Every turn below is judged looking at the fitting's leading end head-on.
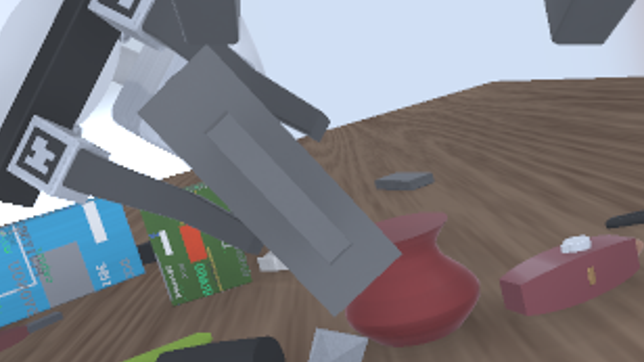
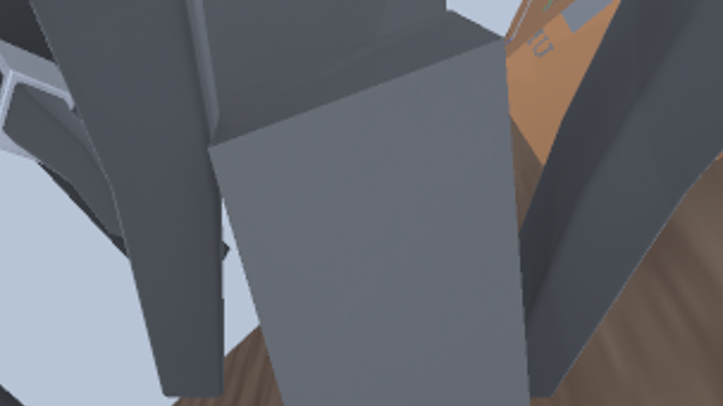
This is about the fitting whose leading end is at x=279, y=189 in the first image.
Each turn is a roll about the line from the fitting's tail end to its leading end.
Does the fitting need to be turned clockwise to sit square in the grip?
no
